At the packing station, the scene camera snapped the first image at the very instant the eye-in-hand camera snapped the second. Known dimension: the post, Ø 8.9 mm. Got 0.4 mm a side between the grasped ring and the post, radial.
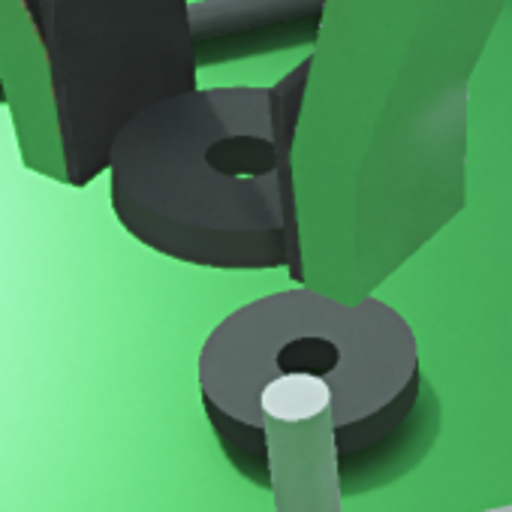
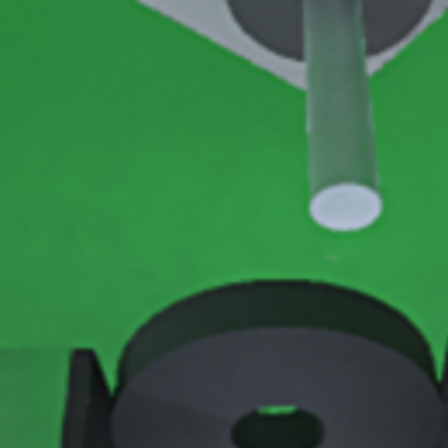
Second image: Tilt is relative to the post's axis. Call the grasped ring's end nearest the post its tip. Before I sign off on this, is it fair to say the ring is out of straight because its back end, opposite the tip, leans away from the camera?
No

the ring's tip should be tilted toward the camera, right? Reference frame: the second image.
yes

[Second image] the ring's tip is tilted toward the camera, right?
no

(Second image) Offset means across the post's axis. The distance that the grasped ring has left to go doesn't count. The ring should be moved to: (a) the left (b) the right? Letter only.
b

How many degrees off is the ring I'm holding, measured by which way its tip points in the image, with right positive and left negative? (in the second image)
-2°

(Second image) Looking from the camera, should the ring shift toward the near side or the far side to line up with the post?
Far side

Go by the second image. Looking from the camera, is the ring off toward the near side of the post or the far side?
Near side
